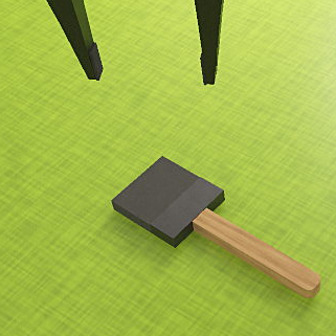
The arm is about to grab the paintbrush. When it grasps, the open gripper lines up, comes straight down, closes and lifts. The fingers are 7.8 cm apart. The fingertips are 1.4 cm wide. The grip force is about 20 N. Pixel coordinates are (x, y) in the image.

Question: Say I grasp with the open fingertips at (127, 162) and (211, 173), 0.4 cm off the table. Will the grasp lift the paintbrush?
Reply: No
